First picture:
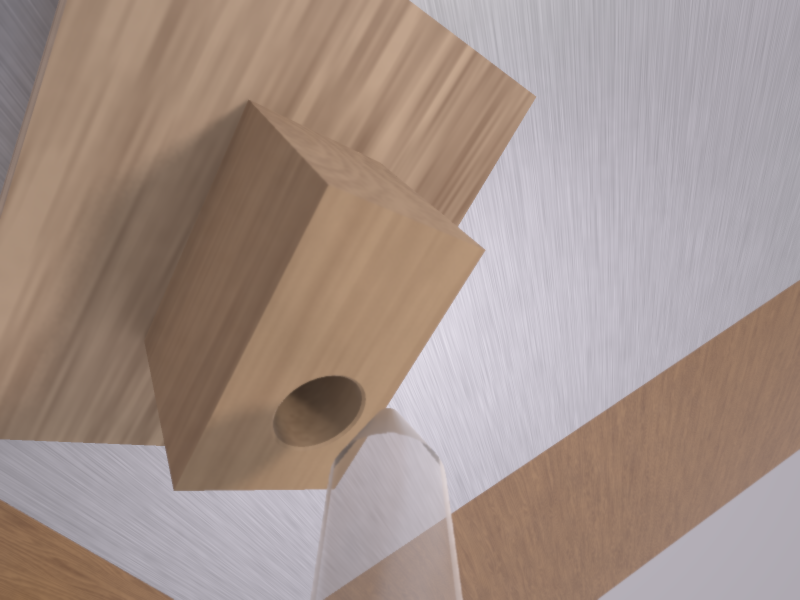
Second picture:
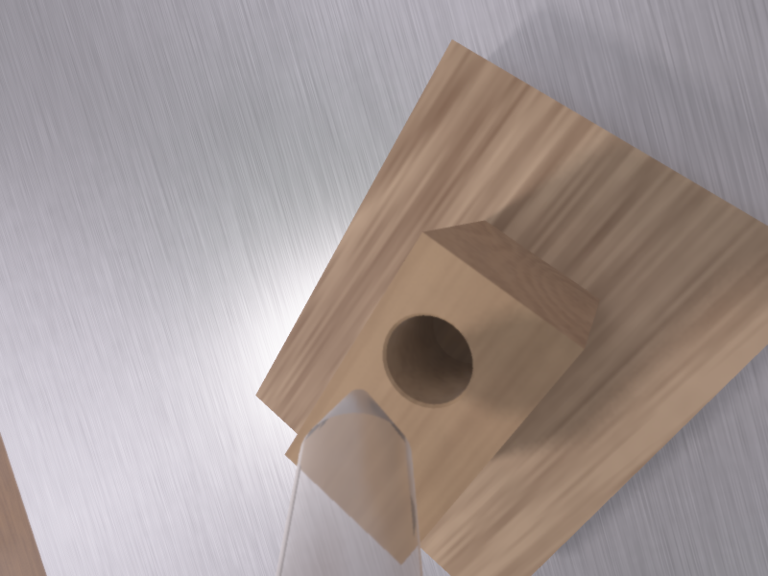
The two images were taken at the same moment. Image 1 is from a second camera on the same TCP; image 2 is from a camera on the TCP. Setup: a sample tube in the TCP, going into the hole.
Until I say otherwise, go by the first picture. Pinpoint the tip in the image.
(388, 418)
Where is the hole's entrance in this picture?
(320, 414)
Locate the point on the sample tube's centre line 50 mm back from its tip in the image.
(386, 570)
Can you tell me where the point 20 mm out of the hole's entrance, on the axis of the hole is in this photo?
(345, 463)
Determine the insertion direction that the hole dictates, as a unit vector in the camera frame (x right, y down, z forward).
[-0.45, -0.53, 0.71]
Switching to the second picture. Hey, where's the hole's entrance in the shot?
(427, 361)
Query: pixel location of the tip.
(358, 399)
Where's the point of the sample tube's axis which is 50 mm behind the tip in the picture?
(351, 544)
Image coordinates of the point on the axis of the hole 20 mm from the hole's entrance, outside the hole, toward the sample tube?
(401, 382)
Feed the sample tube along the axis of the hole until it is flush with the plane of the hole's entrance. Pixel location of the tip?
(383, 380)
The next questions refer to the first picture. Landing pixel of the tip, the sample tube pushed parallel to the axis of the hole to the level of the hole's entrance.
(363, 379)
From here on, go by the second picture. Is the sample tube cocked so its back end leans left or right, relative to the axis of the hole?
right
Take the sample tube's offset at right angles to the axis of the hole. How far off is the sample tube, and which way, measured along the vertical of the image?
8 mm toward the bottom
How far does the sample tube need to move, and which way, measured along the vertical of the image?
8 mm toward the top
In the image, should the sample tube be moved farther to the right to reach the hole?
Yes
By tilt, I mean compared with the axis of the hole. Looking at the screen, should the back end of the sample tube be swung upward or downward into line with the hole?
upward
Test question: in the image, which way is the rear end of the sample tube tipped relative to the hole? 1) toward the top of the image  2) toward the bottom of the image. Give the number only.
2
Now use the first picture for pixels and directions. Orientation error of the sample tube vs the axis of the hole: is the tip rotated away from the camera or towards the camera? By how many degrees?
away, 21 deg
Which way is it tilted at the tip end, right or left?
right
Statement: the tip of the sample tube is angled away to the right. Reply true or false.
true
